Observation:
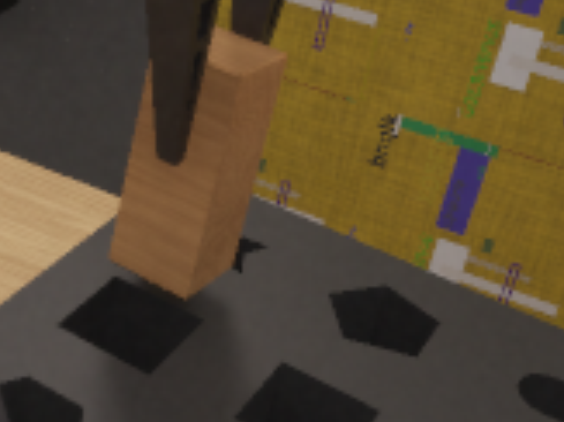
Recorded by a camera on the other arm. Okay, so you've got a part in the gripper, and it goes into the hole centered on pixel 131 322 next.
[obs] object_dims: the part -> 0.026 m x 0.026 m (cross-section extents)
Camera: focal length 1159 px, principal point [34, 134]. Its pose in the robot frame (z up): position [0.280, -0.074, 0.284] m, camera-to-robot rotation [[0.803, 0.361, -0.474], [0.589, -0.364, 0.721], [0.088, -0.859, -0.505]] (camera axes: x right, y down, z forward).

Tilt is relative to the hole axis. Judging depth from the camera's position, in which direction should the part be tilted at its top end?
Toward the camera's position
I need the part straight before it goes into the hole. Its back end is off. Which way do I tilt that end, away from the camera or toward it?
Toward the camera.
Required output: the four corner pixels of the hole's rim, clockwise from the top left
[56, 325], [115, 275], [204, 320], [149, 375]
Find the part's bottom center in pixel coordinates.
[170, 264]
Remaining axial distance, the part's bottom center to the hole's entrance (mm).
9 mm
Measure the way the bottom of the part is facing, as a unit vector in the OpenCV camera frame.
[-0.15, 0.89, 0.43]
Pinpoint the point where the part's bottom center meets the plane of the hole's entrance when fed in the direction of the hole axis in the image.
[165, 289]
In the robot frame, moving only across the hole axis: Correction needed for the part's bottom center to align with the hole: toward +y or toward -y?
-y
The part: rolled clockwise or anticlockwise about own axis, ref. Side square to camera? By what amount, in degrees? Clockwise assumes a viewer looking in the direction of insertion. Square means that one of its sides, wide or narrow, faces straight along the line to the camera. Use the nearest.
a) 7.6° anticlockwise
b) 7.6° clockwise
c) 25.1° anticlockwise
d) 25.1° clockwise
d
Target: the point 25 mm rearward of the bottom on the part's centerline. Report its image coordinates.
[188, 188]
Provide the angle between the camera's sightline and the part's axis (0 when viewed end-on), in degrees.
59.4
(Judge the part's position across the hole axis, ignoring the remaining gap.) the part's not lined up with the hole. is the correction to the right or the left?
to the left
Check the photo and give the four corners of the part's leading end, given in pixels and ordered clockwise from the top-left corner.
[111, 261], [157, 233], [228, 268], [184, 299]
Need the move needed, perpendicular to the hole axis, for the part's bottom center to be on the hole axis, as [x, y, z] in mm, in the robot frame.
[0.6, -19.8, 0.0]
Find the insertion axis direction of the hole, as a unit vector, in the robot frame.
[0.00, 0.00, -1.00]
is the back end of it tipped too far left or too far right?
right
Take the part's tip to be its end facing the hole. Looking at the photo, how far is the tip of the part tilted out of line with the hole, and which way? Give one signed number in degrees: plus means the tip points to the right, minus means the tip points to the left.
-2.6°
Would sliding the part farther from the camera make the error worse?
Yes
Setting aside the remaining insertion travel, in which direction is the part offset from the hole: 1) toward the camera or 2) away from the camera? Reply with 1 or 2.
2
